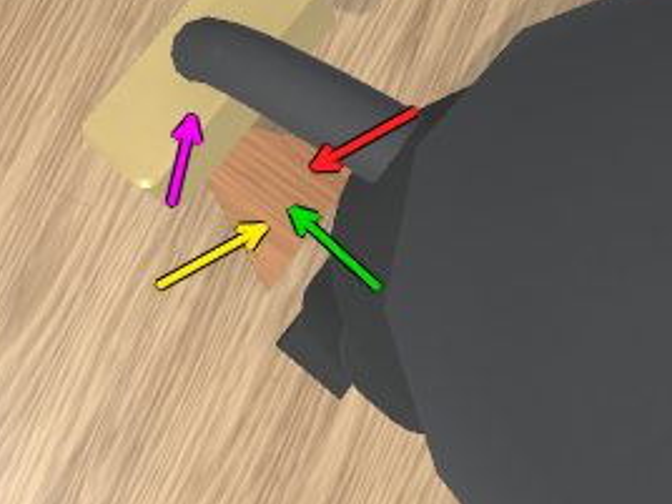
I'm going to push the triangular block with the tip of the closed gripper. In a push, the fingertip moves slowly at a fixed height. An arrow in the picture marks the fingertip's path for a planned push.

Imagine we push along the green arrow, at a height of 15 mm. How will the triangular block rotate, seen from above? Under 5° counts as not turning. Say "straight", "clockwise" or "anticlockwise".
straight
